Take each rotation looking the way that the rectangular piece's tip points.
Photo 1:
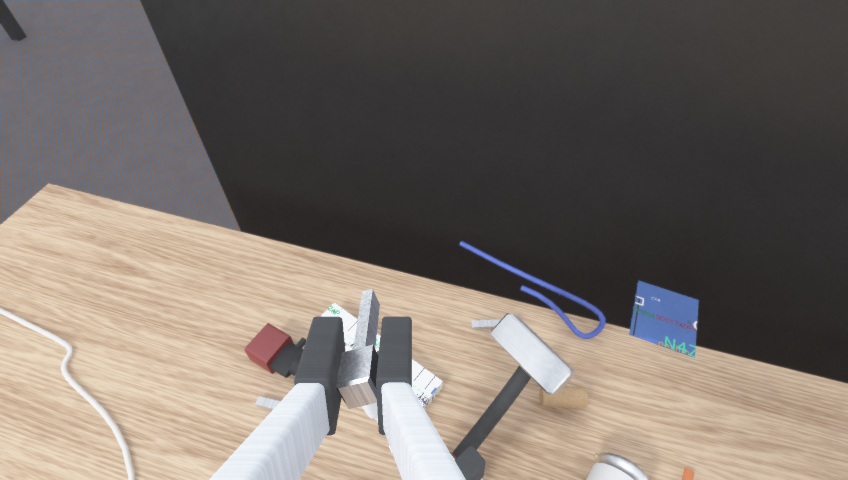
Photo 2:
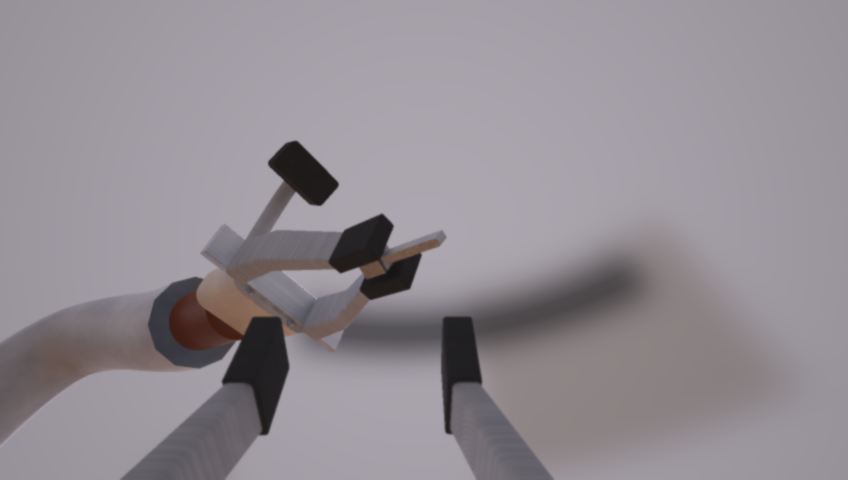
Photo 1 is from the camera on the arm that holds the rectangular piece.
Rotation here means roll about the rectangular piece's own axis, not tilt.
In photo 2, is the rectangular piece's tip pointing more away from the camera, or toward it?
toward

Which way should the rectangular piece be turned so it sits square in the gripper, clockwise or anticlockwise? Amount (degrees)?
clockwise, 18 deg

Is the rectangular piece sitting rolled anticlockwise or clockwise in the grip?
anticlockwise
